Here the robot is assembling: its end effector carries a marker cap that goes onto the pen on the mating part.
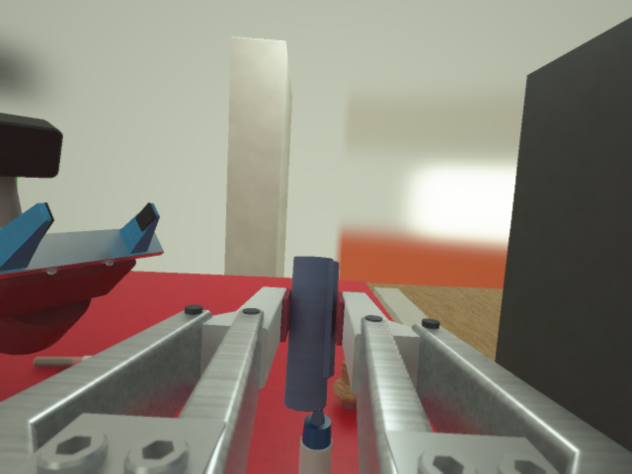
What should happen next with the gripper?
Swing the marker cap's top 15° toward the camera, pivoting on its lower end. Shift the marker cap 5.1 mm right and 1.1 mm away from the camera. Then guide it straight on.

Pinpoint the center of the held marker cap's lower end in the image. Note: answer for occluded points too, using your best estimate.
(305, 404)

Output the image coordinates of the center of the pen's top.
(318, 408)

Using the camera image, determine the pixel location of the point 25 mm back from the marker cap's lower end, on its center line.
(309, 336)

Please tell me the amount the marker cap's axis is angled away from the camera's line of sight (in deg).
73

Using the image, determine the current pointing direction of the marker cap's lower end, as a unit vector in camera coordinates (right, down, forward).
[-0.05, 0.99, -0.15]

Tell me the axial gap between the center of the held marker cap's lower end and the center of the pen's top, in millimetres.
2.1

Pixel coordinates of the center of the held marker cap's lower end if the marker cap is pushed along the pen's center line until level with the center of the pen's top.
(304, 409)

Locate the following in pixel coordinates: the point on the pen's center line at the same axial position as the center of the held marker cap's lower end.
(318, 403)

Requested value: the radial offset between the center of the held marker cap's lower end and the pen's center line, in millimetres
5.3
